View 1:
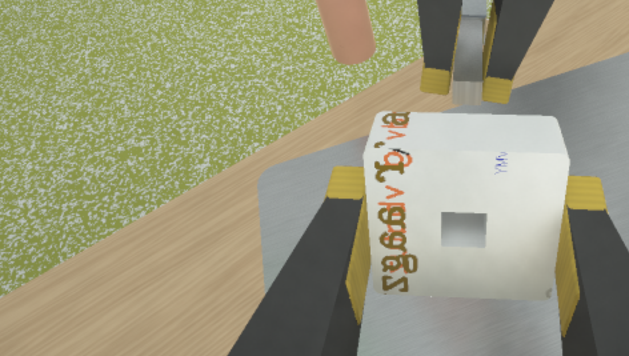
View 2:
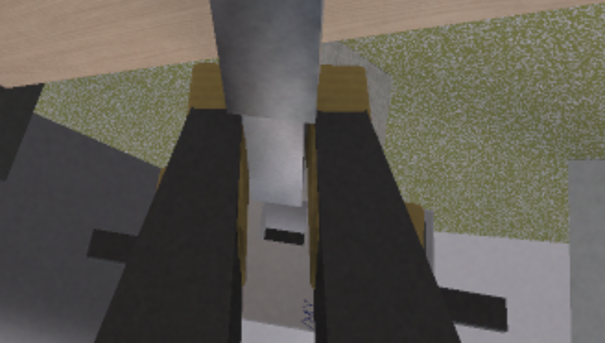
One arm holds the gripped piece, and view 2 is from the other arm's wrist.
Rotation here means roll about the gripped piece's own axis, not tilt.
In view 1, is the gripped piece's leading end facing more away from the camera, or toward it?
Away
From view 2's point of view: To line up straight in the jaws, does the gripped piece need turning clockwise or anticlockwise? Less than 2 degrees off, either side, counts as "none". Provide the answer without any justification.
none
